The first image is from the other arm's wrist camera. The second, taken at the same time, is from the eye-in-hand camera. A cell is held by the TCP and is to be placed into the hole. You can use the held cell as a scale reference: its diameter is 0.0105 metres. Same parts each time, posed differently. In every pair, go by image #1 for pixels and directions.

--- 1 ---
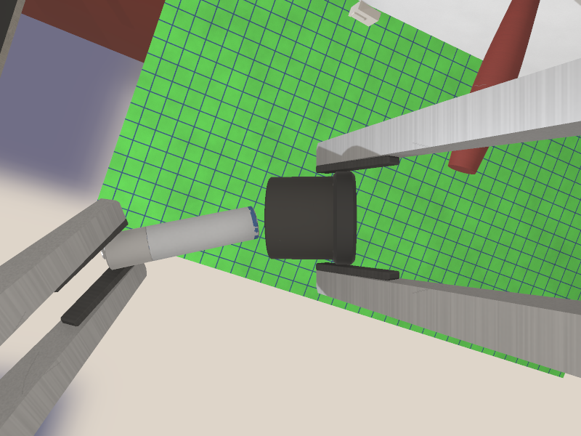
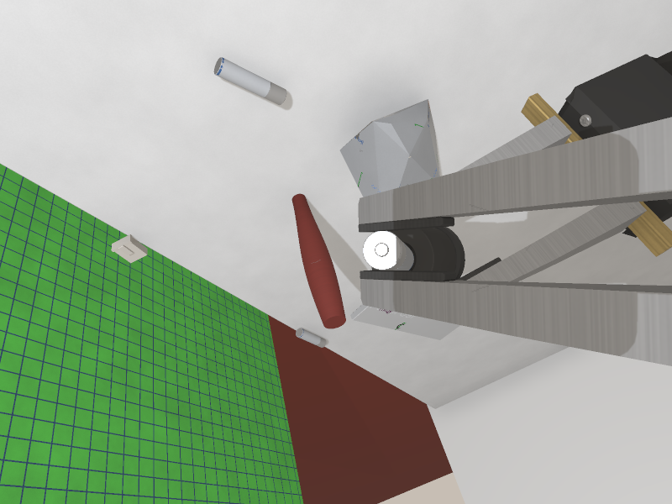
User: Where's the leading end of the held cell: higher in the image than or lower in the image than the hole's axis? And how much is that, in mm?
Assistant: Lower, 1.3 mm
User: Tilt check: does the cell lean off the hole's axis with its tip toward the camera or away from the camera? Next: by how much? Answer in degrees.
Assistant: Away, 21 degrees
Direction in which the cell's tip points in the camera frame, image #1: [0.95, -0.20, 0.25]

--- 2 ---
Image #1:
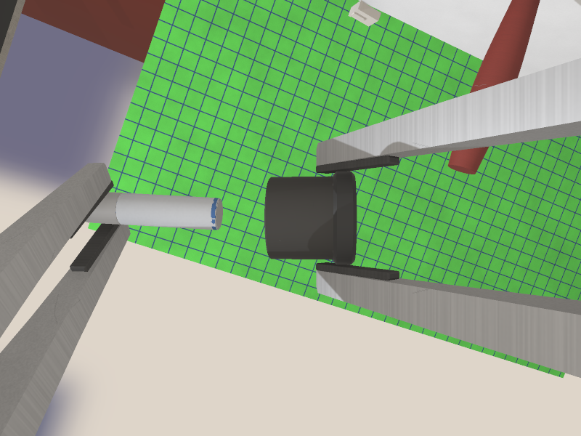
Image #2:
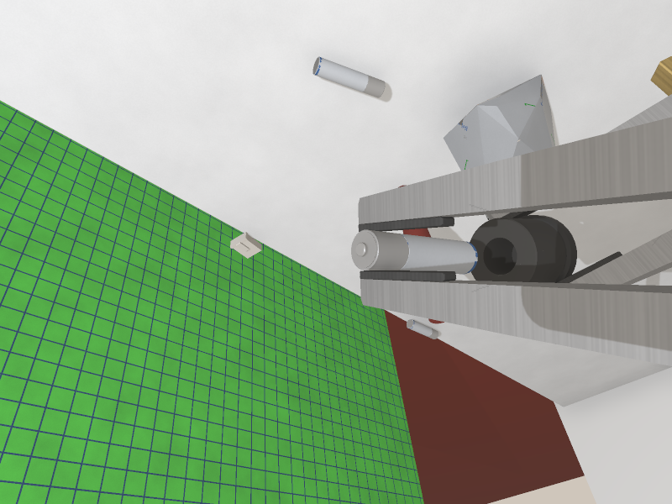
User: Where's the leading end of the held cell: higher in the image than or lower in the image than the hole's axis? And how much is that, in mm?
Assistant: Higher, 1.3 mm
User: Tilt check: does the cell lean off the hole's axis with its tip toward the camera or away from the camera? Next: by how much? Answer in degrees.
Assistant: Away, 3 degrees
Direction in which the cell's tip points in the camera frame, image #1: [1.00, 0.06, -0.04]

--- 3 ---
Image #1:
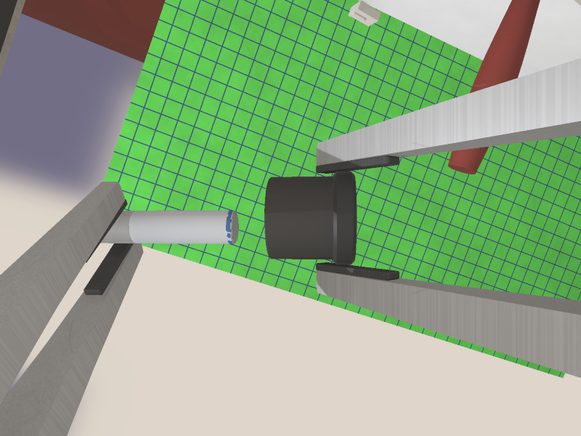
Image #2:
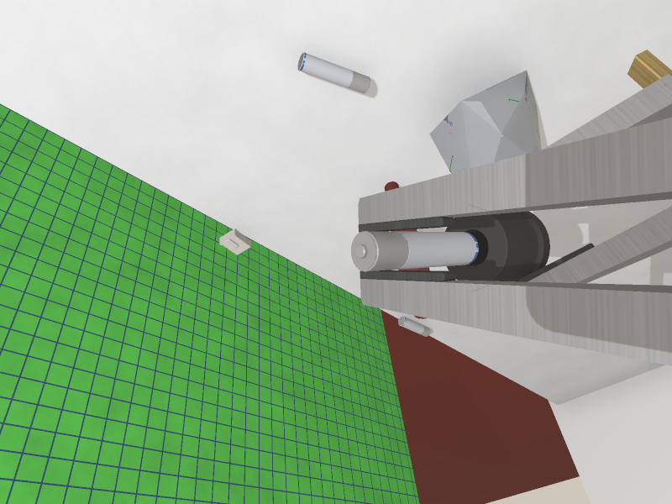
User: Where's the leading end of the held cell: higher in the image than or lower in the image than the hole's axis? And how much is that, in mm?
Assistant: Lower, 2.9 mm
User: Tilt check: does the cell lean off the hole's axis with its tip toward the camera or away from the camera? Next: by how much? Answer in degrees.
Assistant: 0 degrees
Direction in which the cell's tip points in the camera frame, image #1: [1.00, 0.00, -0.10]

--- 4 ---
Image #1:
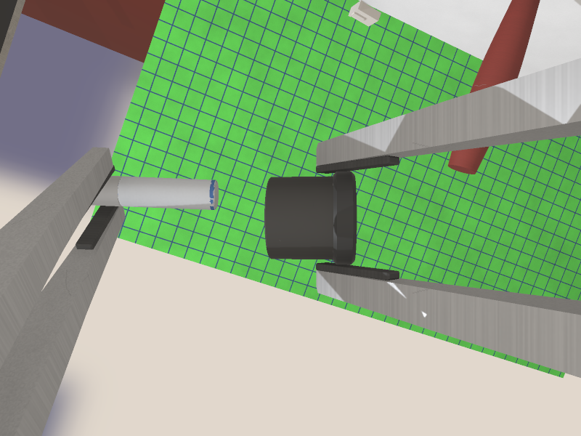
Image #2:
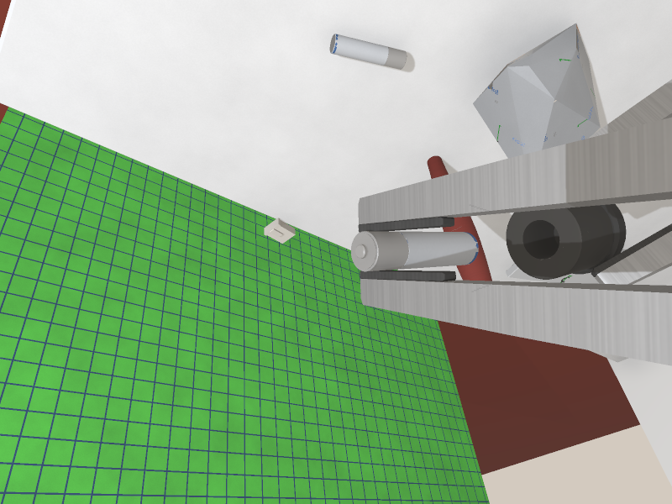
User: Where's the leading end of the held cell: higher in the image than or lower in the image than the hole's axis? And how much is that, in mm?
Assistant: Higher, 7.7 mm
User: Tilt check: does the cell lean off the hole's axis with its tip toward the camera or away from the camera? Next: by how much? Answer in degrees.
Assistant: Away, 7 degrees
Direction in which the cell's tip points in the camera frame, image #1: [1.00, 0.04, 0.03]

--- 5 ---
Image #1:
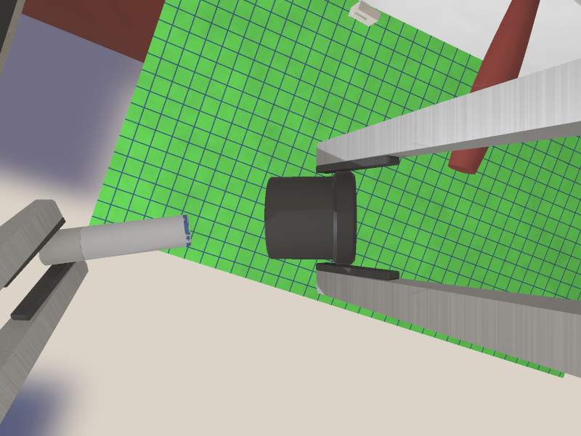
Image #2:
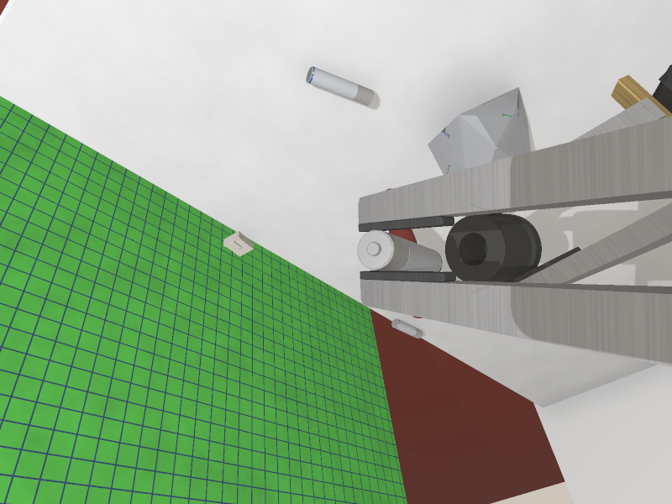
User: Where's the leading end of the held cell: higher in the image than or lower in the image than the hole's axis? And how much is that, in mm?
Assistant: Lower, 4.0 mm
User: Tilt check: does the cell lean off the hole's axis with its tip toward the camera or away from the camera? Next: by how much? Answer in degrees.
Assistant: Away, 20 degrees
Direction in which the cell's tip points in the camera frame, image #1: [0.96, -0.12, 0.25]

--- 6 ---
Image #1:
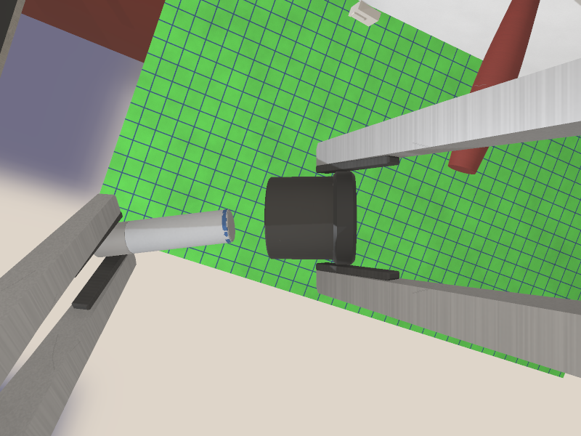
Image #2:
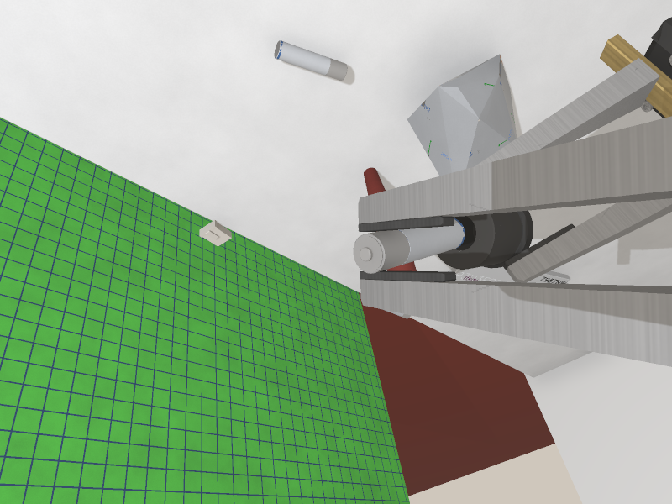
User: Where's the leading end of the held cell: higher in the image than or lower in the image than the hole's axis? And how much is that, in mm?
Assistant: Lower, 2.4 mm
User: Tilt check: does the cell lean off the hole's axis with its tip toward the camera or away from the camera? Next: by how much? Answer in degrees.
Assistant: Away, 1 degree
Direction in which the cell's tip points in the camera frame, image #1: [0.99, -0.12, -0.08]
